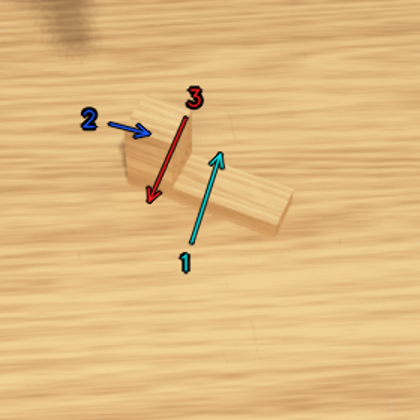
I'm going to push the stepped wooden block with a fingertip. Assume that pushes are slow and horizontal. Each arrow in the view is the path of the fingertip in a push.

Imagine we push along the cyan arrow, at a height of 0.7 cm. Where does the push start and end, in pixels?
From (191, 242) to (220, 154)

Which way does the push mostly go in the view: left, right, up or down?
up

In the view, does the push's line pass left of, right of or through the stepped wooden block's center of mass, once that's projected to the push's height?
Right of it

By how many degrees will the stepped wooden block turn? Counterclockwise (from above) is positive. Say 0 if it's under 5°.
67
